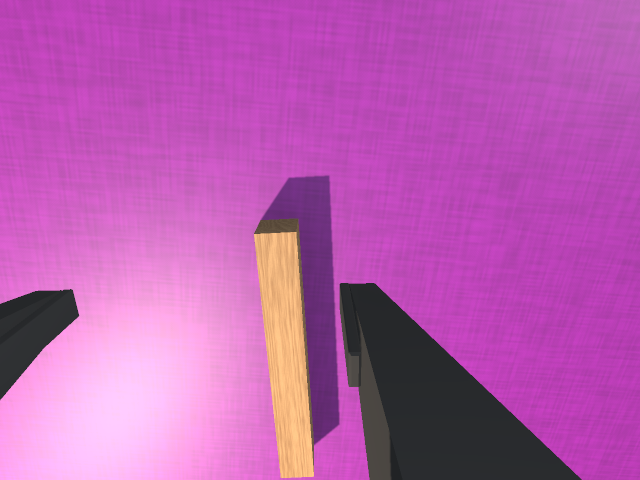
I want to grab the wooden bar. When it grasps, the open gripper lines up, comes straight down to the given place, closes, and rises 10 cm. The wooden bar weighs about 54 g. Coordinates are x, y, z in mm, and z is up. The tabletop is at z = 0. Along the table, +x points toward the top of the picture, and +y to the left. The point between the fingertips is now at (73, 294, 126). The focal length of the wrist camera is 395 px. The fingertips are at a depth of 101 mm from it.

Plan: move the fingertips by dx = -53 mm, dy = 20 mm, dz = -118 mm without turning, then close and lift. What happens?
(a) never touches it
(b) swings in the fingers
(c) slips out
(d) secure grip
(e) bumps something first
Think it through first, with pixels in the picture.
Open fingertips: (177, 285) and (292, 283)
Their height above the table: 8 mm
Way in: a finger hits the wooden bar at (292, 302).
Answer: e

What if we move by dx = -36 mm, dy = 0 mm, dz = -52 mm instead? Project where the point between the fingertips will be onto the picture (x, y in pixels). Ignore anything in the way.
(249, 318)

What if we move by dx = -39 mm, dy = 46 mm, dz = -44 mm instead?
(128, 336)
